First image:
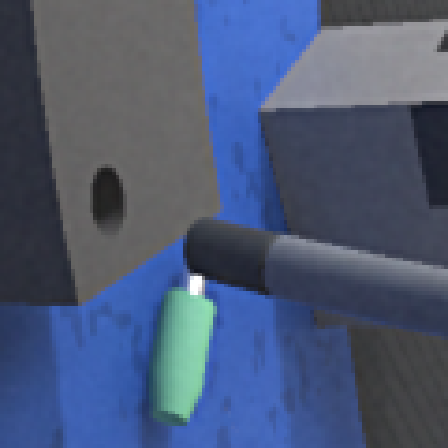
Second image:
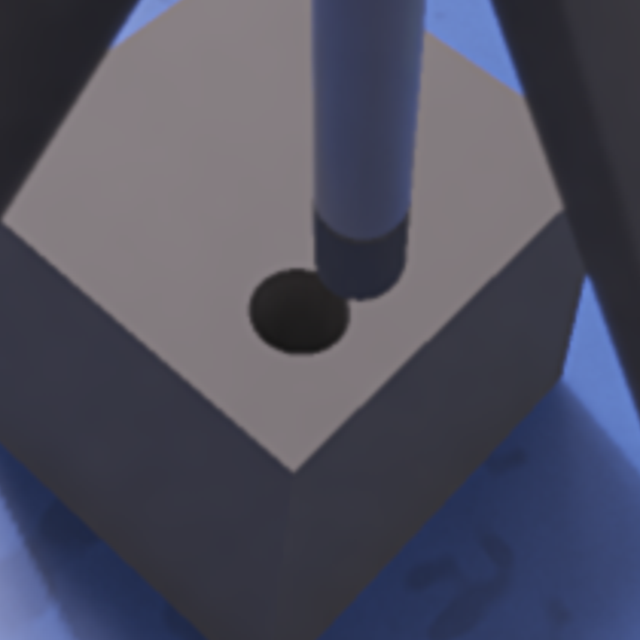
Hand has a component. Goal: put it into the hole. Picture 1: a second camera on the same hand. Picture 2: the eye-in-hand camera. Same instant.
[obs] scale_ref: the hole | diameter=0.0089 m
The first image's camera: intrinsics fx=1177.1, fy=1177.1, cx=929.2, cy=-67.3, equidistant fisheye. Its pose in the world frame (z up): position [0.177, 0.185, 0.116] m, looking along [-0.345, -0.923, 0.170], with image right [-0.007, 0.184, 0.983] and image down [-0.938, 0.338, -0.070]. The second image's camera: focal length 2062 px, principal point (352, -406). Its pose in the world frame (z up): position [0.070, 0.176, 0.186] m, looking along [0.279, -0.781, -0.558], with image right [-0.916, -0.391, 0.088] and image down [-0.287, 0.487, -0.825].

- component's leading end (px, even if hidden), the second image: (359, 259)
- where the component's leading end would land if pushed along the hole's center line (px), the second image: (347, 351)

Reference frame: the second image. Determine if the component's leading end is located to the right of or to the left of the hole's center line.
right

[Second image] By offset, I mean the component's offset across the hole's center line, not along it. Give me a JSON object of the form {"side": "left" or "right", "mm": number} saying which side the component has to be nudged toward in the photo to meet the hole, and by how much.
{"side": "left", "mm": 4.5}
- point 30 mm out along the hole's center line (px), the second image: (327, 70)
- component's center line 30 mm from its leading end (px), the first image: (398, 293)
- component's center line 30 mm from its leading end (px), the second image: (365, 95)

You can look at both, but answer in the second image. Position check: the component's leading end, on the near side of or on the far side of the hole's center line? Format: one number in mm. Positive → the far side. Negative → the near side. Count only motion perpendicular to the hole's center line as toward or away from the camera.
-3.4

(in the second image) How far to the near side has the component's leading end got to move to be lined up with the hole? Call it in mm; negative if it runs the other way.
-3.4
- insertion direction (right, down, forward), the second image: [-0.09, 0.82, 0.56]

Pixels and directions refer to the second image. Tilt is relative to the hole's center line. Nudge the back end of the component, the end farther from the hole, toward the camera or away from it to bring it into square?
Away from it
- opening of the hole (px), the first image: (108, 201)
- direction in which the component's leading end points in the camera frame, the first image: [-0.99, -0.07, 0.09]
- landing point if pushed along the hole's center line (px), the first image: (115, 245)
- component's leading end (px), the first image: (196, 245)
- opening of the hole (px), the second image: (299, 311)
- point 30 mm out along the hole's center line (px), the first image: (318, 197)

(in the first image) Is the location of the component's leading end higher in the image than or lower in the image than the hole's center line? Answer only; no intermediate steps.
lower
